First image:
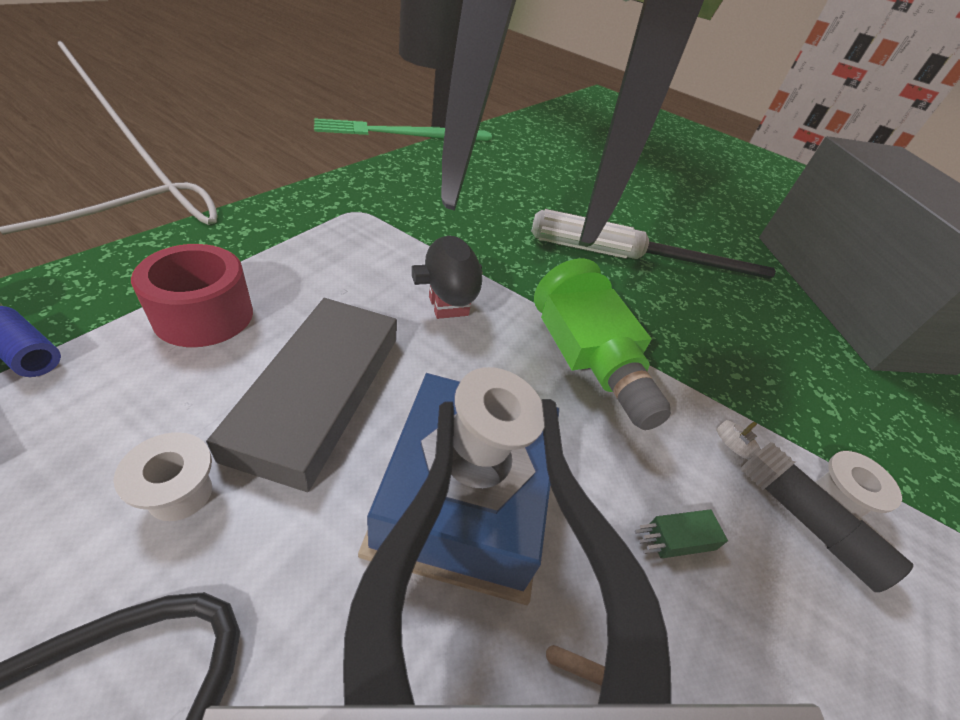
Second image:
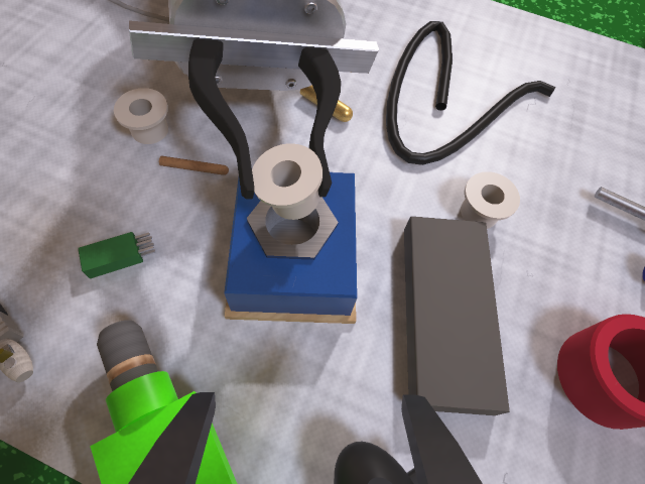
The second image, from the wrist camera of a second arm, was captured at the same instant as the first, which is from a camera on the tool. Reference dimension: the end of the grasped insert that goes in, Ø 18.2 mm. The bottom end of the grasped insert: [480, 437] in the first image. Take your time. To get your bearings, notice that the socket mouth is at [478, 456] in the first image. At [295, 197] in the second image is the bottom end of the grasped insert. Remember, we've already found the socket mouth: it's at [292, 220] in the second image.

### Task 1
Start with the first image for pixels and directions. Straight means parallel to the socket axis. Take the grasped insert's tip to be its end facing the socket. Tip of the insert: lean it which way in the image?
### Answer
Right

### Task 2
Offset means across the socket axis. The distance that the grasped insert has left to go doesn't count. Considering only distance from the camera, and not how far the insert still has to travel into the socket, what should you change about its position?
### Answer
Move it farther from the camera

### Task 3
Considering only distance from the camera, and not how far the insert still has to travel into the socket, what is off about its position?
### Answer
It is too close to the camera
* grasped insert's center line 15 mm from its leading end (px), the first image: [500, 407]
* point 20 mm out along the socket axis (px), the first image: [488, 417]
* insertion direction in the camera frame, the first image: [-0.15, 0.68, 0.72]
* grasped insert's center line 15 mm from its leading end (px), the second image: [286, 175]
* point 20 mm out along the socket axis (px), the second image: [292, 192]
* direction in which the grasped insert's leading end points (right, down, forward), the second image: [0.15, 0.43, 0.89]
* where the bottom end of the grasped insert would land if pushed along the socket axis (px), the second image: [294, 215]
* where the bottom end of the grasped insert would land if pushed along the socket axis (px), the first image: [473, 462]

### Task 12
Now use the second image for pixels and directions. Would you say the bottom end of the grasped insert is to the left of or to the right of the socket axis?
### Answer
right

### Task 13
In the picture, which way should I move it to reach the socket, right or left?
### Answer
left
